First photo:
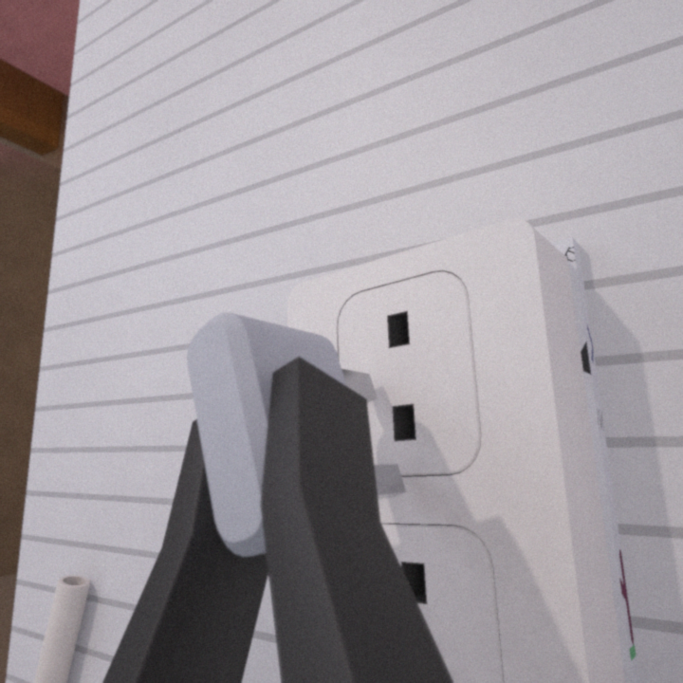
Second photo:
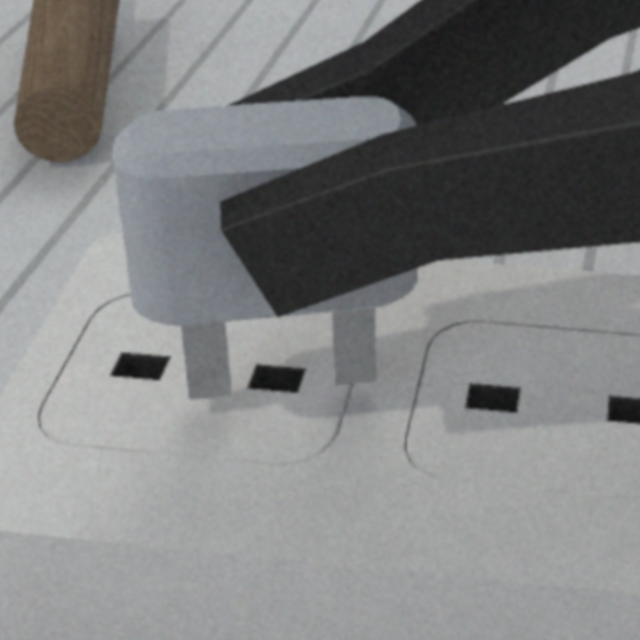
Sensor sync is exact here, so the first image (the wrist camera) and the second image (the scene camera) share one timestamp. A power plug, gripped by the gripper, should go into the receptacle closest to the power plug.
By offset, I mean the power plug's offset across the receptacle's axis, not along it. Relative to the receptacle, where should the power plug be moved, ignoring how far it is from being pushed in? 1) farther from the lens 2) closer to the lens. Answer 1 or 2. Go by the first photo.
2

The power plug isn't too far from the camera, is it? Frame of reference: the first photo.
Yes, it is.

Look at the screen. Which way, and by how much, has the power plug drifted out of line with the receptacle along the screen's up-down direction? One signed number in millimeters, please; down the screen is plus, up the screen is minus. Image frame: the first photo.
+13.9 mm

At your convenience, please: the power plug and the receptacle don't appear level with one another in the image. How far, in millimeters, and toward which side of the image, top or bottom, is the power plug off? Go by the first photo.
Toward the bottom, 13.9 mm

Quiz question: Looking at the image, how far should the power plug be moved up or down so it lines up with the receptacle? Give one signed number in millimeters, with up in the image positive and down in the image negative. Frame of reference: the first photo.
+13.9 mm

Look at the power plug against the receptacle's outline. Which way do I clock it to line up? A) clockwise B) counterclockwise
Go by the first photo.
A

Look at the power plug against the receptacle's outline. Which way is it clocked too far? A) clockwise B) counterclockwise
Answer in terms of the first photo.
B

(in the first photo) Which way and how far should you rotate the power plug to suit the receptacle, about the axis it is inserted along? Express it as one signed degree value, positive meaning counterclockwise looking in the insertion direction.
-16°
